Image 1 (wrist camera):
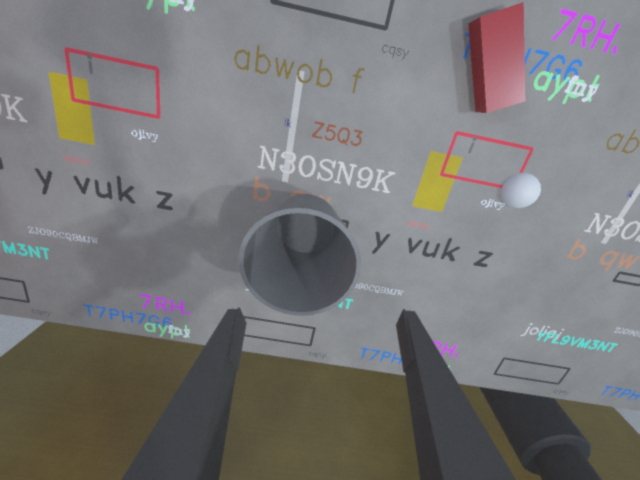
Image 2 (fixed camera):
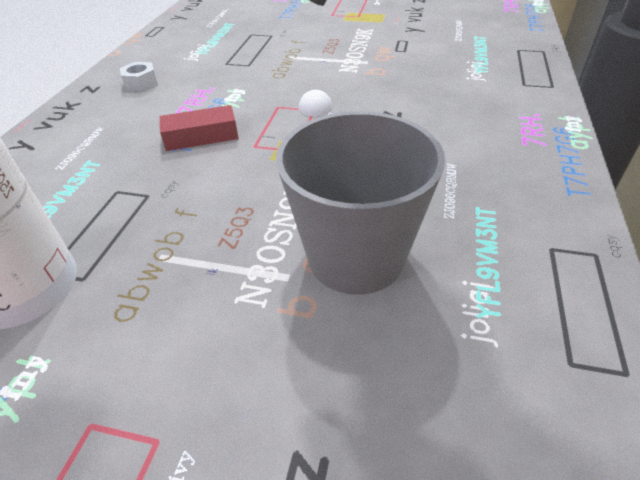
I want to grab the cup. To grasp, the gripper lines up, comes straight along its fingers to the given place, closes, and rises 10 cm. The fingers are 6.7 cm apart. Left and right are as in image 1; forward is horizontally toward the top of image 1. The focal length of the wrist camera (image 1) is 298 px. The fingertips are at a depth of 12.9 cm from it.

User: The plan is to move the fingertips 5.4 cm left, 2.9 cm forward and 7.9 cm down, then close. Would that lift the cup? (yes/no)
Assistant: no

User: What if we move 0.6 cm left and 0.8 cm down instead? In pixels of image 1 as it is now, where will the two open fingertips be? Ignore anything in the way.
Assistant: (235, 304) and (382, 306)

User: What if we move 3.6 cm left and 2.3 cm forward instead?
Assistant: (146, 268) and (313, 270)
